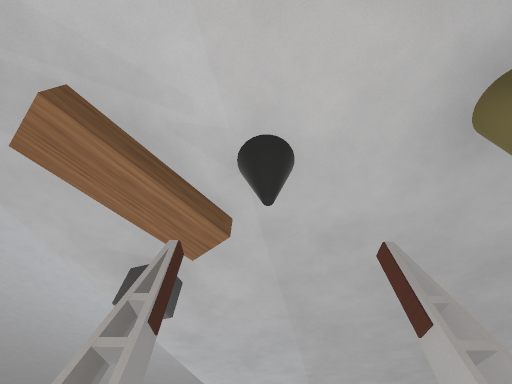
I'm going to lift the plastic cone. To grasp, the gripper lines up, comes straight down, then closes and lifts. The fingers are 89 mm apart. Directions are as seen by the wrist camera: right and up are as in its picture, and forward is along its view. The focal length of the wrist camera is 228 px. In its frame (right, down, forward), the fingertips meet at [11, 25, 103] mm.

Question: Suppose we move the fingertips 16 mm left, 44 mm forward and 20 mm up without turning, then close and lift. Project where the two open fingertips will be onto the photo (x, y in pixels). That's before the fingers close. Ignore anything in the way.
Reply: [179, 200] and [317, 200]

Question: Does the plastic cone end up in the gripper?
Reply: No.
